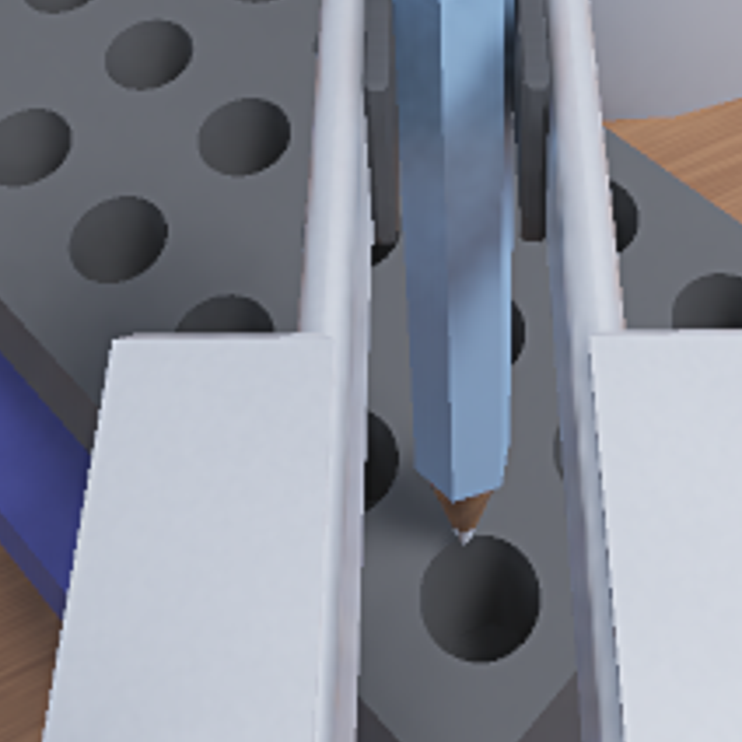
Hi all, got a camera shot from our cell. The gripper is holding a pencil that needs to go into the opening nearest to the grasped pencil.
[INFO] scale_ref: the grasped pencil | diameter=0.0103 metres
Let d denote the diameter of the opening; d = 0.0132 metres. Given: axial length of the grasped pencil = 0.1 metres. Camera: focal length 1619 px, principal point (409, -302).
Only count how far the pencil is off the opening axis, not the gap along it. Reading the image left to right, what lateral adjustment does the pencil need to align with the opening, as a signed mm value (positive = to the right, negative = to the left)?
+1 mm
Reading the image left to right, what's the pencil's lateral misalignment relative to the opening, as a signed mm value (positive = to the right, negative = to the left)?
-1 mm
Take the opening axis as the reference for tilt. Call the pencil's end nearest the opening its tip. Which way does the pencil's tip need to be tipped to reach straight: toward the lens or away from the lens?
Away from the lens, by 1.9°.
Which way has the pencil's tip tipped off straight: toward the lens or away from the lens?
Toward the lens, by 1.9°.
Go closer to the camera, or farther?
Closer.
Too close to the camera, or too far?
Too far.
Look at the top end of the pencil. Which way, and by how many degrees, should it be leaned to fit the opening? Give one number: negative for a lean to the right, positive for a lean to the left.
+3.3°
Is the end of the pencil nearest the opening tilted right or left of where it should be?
left
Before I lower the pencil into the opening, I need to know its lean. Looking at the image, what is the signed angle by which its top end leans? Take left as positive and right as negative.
-3.3°
